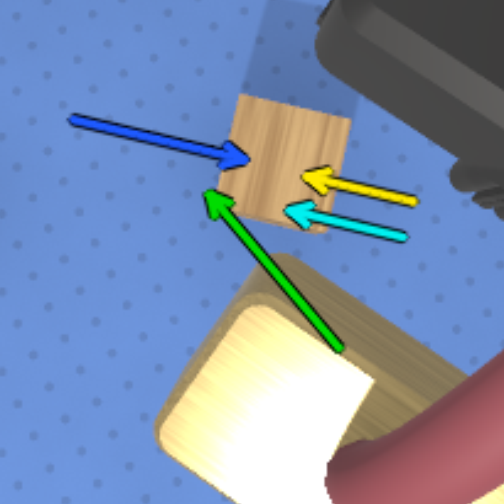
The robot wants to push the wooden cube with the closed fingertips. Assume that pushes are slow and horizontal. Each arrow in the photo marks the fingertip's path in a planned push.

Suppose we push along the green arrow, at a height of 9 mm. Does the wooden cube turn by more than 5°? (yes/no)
yes
